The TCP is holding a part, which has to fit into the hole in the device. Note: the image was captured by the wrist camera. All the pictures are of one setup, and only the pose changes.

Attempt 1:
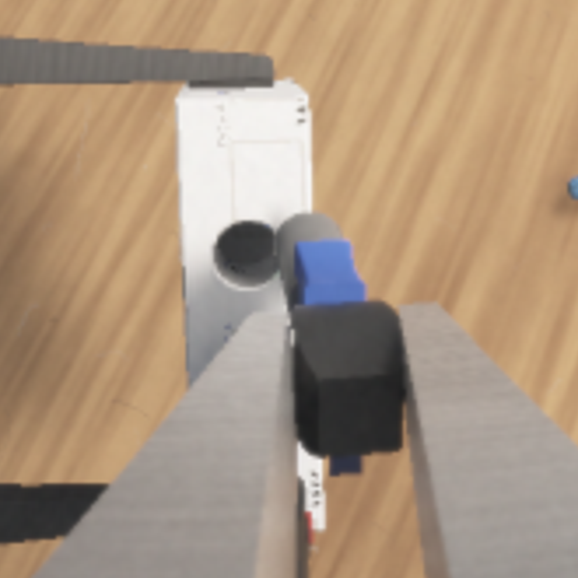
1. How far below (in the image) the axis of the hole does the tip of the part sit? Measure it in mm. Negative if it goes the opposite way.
-2.9
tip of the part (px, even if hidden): [308, 241]
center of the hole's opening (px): [247, 255]

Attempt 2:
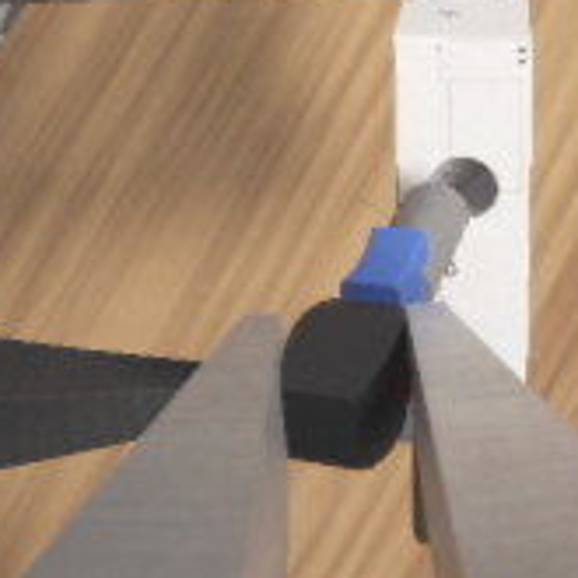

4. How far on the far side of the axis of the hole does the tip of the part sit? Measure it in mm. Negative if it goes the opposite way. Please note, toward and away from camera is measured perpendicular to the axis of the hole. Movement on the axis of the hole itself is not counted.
+0.6
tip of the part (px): [436, 211]
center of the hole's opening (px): [462, 190]
